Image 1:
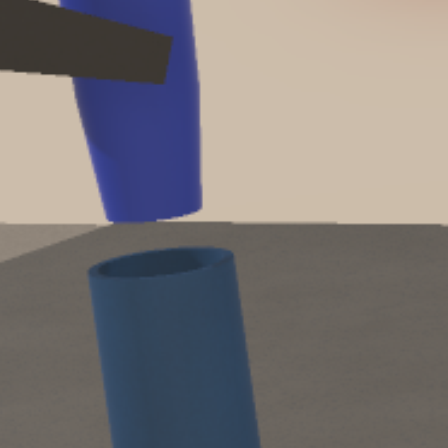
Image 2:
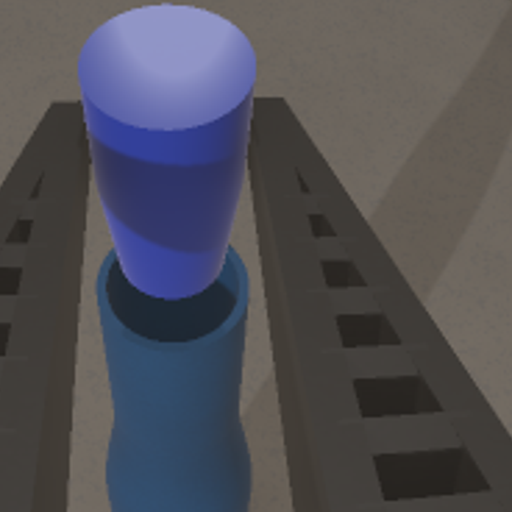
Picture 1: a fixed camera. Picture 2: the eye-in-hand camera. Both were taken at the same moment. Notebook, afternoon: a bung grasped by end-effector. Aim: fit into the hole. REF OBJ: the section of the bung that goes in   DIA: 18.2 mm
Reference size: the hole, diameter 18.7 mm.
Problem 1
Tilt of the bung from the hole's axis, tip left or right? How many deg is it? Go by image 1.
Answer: 0°

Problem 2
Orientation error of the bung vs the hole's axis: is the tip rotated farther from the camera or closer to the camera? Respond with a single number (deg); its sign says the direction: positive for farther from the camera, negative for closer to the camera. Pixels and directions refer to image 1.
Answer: 0
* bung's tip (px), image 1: (154, 213)
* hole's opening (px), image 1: (160, 263)
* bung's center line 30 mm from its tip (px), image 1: (126, 10)
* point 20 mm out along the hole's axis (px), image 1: (141, 128)
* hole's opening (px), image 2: (172, 285)
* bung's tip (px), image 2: (171, 254)
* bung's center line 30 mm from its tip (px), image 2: (167, 101)
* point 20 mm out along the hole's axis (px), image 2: (170, 198)
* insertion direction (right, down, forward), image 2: [-0.05, 0.71, 0.70]
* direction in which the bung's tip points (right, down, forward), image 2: [-0.05, 0.71, 0.70]
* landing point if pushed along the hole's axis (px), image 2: (172, 284)
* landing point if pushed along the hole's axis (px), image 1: (161, 262)
